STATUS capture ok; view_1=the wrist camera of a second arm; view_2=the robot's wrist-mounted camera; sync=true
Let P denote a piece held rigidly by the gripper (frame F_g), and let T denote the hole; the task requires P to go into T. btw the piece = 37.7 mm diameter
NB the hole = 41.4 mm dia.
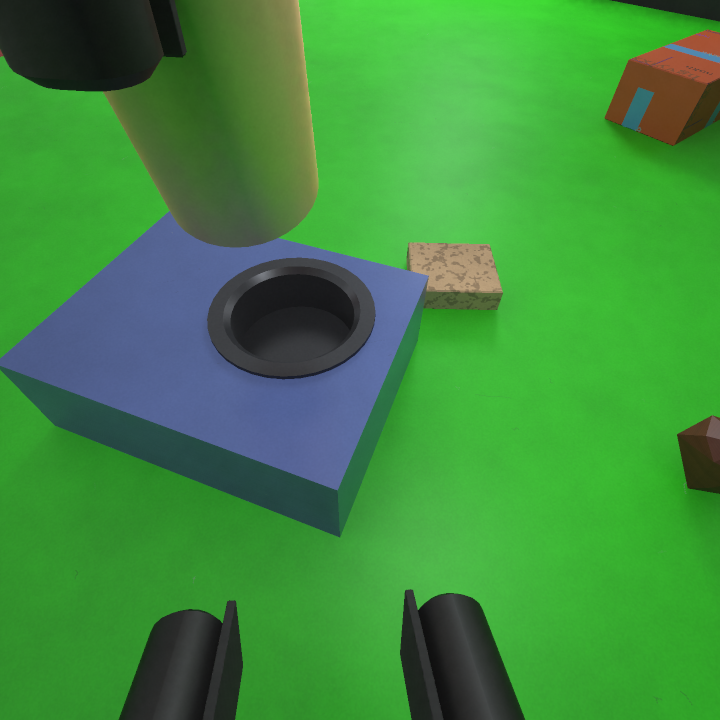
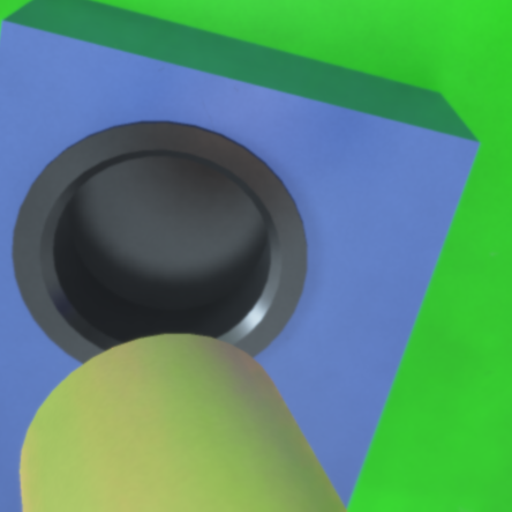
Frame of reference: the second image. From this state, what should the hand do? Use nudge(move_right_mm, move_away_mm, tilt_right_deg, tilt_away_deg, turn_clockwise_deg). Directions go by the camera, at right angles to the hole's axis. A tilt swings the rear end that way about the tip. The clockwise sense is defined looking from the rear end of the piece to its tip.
nudge(-4.8, -6.3, -16, 4, 0)
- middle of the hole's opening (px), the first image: [292, 310]
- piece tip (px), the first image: [243, 185]
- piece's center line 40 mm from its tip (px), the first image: [187, 9]
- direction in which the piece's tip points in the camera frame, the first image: [0.00, 0.39, 0.92]
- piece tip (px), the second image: [159, 450]
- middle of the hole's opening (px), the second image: [162, 262]
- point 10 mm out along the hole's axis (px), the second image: [157, 287]
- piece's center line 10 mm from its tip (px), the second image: [173, 495]
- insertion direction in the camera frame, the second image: [-0.09, -0.37, 0.92]
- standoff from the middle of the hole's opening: 46.0 mm
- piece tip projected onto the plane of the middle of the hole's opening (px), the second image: [182, 295]
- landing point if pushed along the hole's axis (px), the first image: [269, 315]
